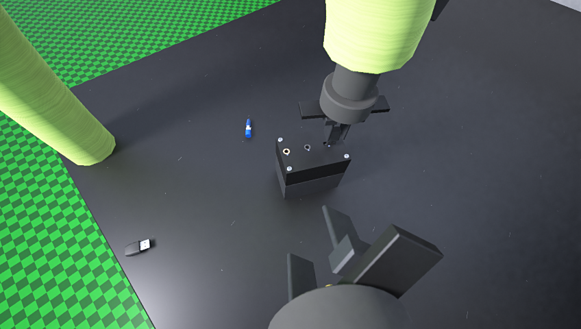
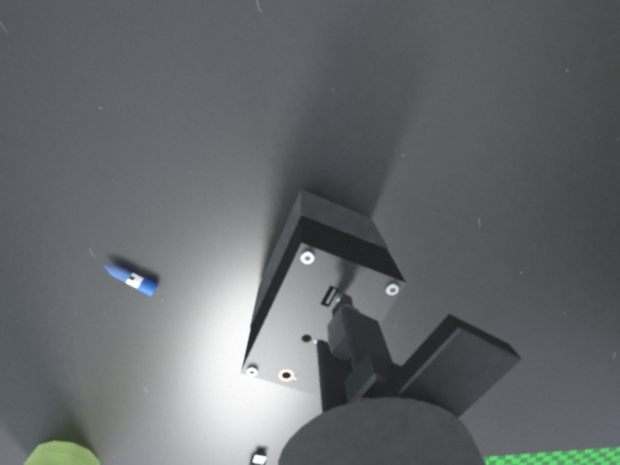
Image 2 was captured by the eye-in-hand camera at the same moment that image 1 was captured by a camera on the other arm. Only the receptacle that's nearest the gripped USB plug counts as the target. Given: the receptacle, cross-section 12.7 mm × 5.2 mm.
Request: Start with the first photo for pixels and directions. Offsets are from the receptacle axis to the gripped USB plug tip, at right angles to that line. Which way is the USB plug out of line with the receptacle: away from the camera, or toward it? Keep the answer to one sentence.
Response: It is out of line toward the camera.
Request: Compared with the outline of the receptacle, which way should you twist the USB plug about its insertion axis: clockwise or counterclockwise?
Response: Twist it counterclockwise.
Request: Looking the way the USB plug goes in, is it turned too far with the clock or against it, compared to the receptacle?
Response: With it
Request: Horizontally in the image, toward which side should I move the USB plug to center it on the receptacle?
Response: The left.
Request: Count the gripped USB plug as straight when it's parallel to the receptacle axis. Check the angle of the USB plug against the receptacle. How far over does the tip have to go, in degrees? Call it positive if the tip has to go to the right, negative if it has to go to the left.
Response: -2°
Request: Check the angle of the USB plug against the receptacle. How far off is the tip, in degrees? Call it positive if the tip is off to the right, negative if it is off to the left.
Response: +2°
